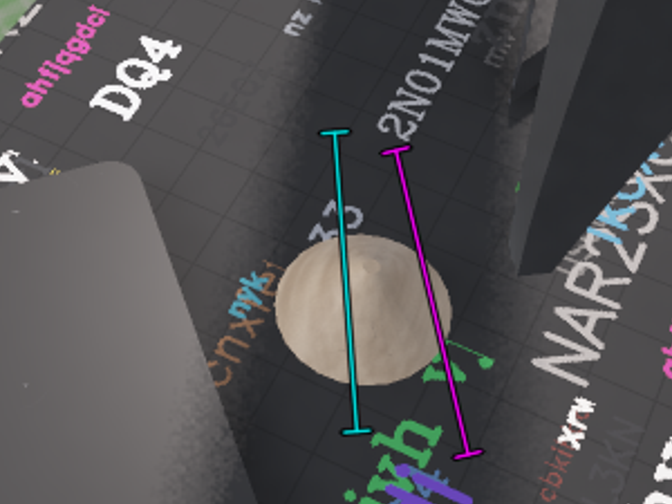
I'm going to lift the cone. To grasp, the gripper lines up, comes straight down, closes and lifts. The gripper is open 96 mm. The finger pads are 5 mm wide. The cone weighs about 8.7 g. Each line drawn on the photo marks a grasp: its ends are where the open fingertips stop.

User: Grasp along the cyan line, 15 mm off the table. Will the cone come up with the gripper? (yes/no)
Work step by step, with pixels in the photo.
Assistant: Open fingertips: (334, 132) and (356, 431)
Way in: clear.
The fingers overlap it by 4 mm from their tips.
They meet a corner or a slope.
That's too steep for friction to hold.
Answer: no
